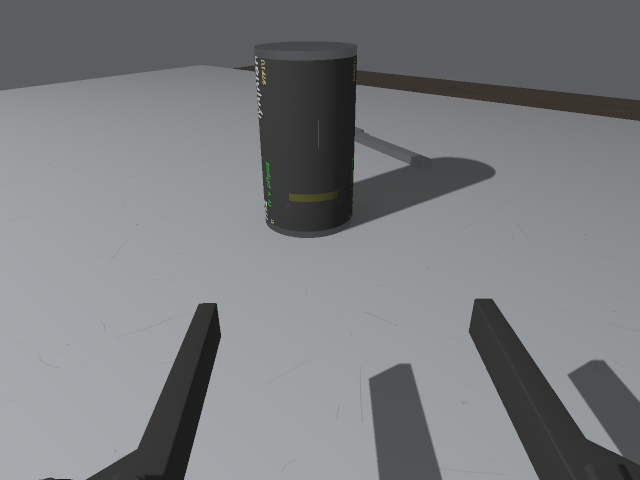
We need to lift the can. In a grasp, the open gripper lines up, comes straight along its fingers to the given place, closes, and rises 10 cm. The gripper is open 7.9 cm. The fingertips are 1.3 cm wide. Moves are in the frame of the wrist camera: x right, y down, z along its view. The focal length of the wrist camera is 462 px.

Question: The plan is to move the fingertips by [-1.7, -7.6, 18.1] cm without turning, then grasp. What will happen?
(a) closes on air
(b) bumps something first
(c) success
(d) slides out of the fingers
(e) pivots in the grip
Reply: c
